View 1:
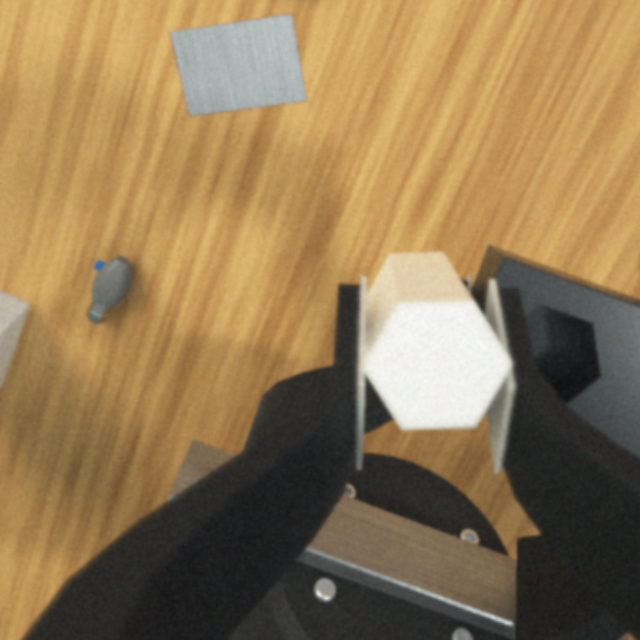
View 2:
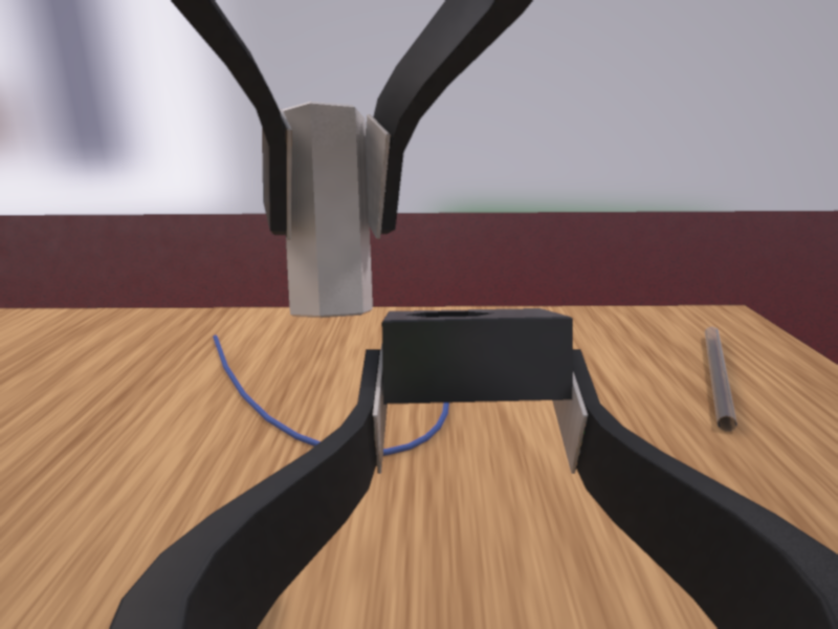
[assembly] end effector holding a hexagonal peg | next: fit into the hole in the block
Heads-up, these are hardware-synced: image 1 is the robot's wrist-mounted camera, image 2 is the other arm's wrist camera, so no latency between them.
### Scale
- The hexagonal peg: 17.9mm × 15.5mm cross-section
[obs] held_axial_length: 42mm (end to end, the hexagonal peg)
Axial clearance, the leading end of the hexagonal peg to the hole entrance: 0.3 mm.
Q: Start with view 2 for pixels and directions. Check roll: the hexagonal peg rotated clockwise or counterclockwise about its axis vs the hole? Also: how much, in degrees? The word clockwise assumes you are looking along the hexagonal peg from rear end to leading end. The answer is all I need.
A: 21.9° counterclockwise
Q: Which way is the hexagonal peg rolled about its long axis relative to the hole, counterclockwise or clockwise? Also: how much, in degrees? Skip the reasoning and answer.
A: 21.9° counterclockwise
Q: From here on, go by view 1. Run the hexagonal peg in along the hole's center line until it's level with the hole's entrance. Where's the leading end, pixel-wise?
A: (417, 297)
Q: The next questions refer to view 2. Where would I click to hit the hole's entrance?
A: (449, 314)
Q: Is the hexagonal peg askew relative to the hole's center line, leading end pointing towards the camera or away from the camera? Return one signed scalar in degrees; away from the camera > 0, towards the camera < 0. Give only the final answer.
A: 0.9
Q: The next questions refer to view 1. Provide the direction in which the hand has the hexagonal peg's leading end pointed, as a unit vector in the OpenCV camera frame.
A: [0.01, -0.12, 0.99]
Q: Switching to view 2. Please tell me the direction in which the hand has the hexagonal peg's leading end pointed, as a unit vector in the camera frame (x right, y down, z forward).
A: [0.03, 1.00, 0.08]
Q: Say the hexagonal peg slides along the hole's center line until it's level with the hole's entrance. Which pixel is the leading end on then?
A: (332, 315)
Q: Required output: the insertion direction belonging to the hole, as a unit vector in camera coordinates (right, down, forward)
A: [0.02, 1.00, 0.07]
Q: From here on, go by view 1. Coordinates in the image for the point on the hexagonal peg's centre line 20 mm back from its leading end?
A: (425, 325)
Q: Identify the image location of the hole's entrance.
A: (549, 358)
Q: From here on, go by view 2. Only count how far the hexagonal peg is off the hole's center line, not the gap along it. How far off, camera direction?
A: 3 mm too far from the camera.
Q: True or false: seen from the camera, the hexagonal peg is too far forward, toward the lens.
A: False
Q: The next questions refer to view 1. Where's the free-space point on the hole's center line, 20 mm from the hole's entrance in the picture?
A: (581, 393)
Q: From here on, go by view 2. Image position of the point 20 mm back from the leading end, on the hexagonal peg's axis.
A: (328, 219)
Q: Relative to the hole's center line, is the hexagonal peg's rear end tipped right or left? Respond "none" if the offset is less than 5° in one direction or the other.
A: none
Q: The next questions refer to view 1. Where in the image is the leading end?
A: (417, 297)
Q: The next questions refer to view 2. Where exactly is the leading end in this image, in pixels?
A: (332, 314)
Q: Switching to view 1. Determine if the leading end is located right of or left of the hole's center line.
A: Left
